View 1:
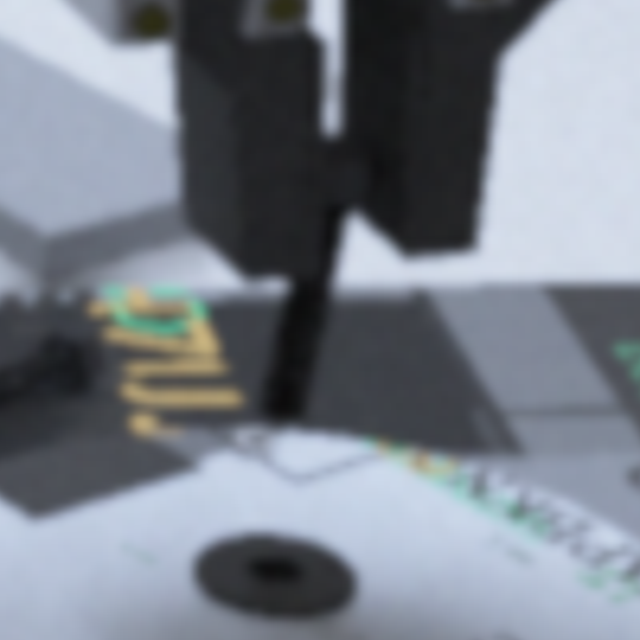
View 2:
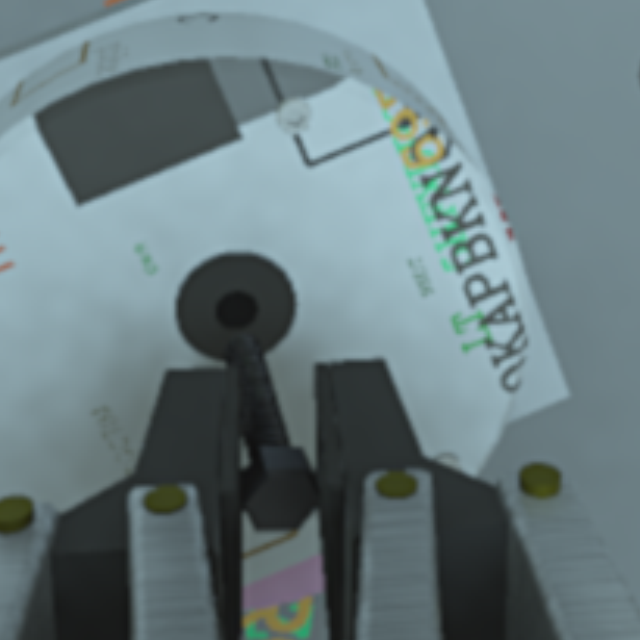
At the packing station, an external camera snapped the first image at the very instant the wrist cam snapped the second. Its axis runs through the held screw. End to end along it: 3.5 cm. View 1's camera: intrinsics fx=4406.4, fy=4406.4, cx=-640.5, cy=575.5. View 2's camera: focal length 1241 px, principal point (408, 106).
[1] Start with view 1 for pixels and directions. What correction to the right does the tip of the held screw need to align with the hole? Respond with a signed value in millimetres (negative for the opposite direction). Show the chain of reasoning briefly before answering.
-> Tip at (280, 413), hole at (275, 569)
Gap along the axis ≈ 19.3 mm
Pushed straight in, it lands at (263, 555)
Its miss has a component of 13.5 px to the left
Scale that way ≈ 8.44 px/mm
Offset = 13.5 / 8.44 = 1.6 mm
Final answer: +1.6
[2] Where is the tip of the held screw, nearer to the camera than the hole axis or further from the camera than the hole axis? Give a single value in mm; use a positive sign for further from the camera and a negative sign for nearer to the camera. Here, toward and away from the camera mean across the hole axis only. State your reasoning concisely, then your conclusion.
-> View 1: tip at (280, 413), hole at (275, 569)
View 2: tip at (242, 350), hole at (236, 310)
Let g be the gap along the axis, d the offset away from view 1's camera, and s the offset to the right in view 1
s ≈ -1.6 mm
In view 1 it looks 18.5 mm out along the axis: 0.88 g + 0.47 d = 18.5
In view 2 it looks 5.9 mm out along the axis: 0.47 g - 0.78 d + 0.42 s = 5.9
Solving: g = 19.3 mm, d = 3.2 mm
Final answer: +3.2
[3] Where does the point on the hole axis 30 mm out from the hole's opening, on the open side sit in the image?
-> (303, 345)
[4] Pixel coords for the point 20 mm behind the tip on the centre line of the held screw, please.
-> (314, 264)
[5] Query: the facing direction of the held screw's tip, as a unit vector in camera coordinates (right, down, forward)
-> [-0.09, 0.85, 0.51]
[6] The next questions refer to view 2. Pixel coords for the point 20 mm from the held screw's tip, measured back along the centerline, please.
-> (264, 430)
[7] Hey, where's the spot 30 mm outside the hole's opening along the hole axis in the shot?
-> (249, 411)
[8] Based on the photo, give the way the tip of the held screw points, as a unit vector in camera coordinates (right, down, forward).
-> [-0.26, -0.36, 0.90]
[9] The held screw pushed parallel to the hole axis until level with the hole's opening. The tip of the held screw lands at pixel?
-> (235, 290)
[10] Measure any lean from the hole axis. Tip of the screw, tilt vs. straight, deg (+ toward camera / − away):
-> 3°
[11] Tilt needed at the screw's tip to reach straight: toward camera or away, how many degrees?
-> Away, 3°
